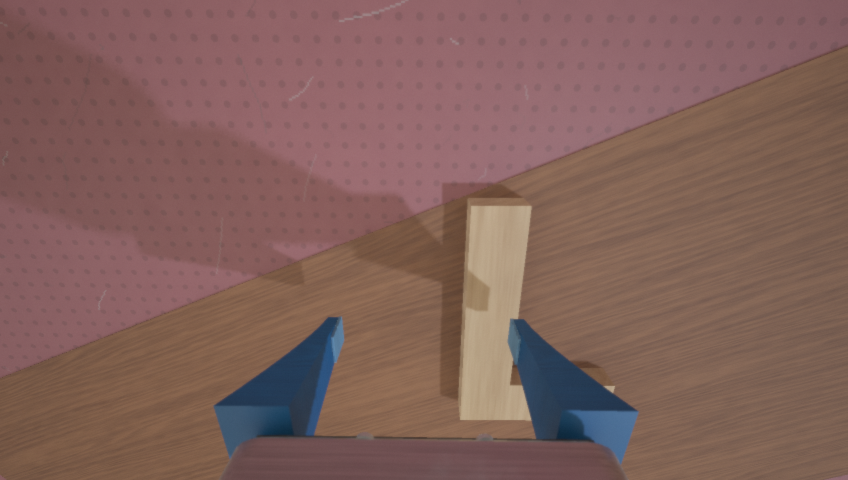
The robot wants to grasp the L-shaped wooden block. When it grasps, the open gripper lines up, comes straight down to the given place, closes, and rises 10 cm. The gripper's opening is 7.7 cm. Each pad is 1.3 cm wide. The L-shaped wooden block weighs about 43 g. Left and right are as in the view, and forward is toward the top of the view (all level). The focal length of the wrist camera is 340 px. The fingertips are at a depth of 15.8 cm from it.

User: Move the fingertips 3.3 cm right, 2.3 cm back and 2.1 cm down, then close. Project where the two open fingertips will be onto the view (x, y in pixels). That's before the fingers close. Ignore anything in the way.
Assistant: (416, 340) and (556, 341)

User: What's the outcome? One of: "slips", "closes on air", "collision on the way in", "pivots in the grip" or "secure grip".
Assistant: secure grip

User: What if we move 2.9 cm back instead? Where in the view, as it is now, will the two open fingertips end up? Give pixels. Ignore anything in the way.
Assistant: (348, 376) and (503, 378)

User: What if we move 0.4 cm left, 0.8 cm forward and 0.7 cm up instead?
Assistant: (329, 323) and (504, 325)

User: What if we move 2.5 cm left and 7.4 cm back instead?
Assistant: (310, 438) and (450, 440)

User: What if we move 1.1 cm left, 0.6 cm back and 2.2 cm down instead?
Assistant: (333, 312) and (477, 314)

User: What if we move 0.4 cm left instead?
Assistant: (335, 328) and (500, 330)
